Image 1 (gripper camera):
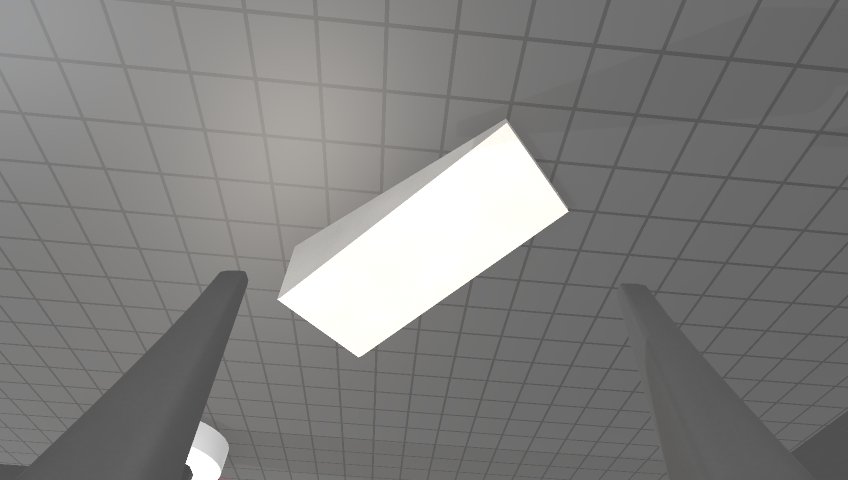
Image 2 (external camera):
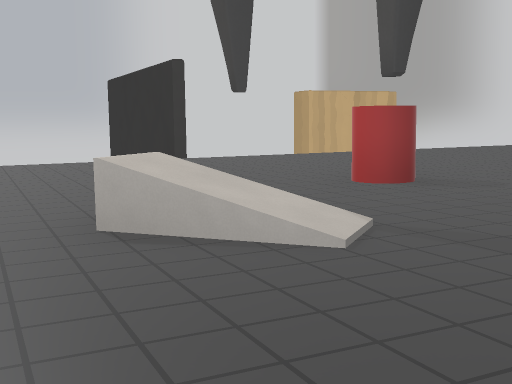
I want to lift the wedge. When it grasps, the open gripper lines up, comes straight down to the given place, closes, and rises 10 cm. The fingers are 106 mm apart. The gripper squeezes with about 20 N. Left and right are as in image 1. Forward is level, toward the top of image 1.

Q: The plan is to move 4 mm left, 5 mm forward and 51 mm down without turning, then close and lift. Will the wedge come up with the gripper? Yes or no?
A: No

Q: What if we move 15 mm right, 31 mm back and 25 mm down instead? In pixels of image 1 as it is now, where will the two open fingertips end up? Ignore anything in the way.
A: [328, 286] and [618, 295]

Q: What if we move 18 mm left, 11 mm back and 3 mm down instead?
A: [202, 292] and [547, 304]

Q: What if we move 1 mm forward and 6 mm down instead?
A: [252, 259] and [613, 271]

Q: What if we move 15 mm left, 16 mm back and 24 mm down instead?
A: [235, 255] and [542, 265]

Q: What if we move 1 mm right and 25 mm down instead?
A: [273, 220] and [601, 230]

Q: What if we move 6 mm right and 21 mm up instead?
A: [246, 336] and [663, 351]

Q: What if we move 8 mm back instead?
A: [253, 295] and [610, 306]
